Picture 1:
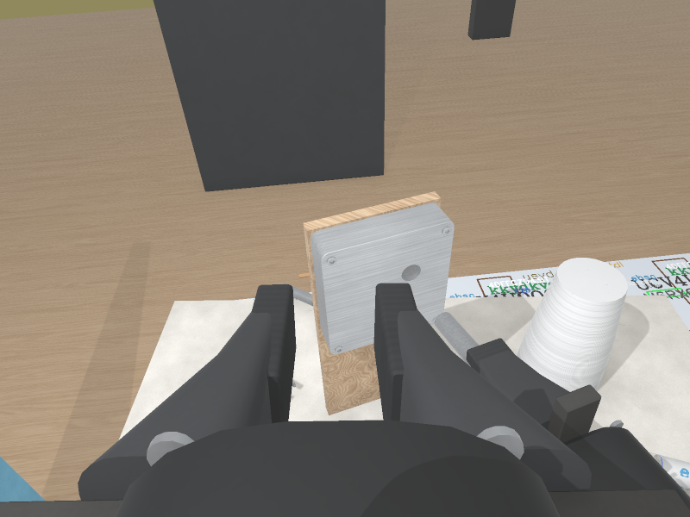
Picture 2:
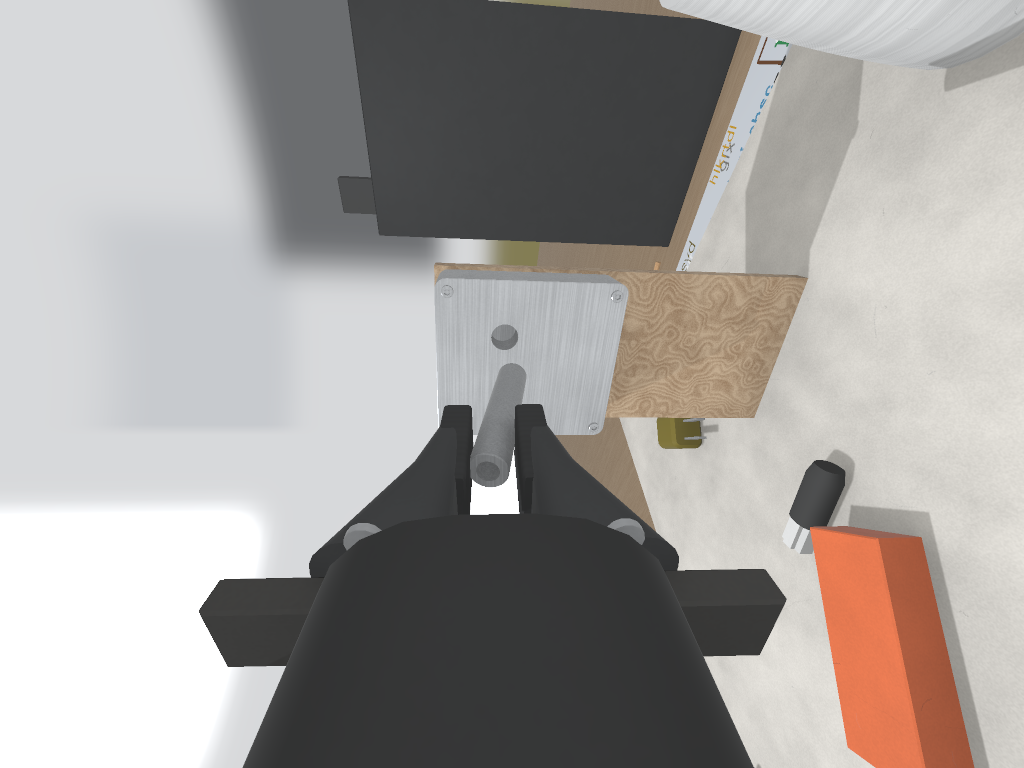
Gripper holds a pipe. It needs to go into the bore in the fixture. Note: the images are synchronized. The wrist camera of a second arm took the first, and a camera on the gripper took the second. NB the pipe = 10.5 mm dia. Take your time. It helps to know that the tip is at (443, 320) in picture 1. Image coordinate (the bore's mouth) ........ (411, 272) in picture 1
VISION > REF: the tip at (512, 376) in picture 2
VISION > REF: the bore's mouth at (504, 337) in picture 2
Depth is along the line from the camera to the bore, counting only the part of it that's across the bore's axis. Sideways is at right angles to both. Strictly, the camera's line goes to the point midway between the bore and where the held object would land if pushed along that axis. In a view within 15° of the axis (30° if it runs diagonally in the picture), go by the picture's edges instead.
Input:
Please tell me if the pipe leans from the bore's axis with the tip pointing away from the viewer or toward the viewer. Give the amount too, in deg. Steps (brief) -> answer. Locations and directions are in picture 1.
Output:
Tip at (443, 320)
20 mm back along its center line: (462, 342)
If it were straight, that would be at (462, 348)
The difference has a component of 4.0 px toward the viewer
At about 1.07 px/mm, that's 4.0 / 1.07 = 3.7 mm
Its back end leans asin(3.7 / 20) = 11° that way, so its tip points away from the viewer
So: away, 11°
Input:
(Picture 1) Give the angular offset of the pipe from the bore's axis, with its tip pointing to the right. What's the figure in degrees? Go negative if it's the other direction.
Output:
-5
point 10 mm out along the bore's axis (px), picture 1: (418, 283)
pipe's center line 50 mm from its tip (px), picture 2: (490, 460)
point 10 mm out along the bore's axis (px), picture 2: (506, 345)
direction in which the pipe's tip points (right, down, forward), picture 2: [0.14, -0.44, 0.89]
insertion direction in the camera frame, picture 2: [-0.07, -0.44, 0.89]
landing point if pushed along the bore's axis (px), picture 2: (503, 338)
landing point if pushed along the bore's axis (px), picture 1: (410, 272)
